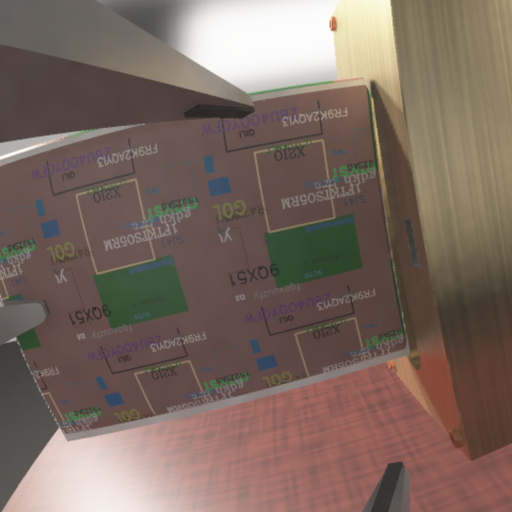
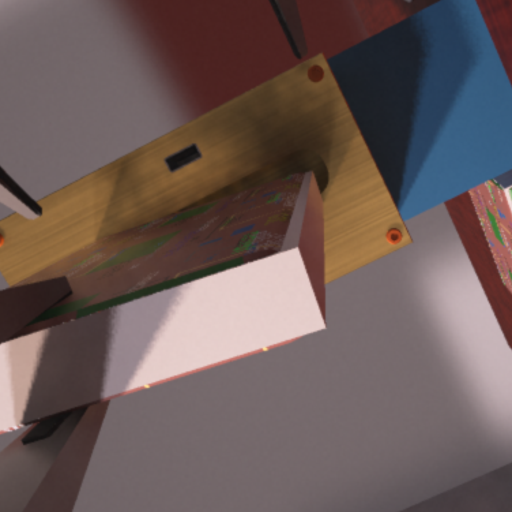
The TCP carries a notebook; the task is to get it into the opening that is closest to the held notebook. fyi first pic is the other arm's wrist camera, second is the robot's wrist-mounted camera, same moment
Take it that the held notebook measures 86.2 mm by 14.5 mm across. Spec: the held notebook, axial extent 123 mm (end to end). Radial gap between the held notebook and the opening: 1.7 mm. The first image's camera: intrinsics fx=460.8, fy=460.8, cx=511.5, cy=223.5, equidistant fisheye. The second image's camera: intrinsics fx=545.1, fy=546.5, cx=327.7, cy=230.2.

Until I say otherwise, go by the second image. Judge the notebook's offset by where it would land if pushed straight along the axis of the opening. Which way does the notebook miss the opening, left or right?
left

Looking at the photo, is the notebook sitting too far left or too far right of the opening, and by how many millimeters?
Too far left, 3.4 mm

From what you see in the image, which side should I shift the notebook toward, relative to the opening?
The right

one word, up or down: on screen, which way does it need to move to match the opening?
up

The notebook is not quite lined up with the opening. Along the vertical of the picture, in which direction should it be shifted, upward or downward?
Upward

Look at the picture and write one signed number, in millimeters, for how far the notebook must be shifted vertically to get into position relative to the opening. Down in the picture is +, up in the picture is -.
-1.7 mm

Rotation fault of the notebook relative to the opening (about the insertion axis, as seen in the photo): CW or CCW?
CW
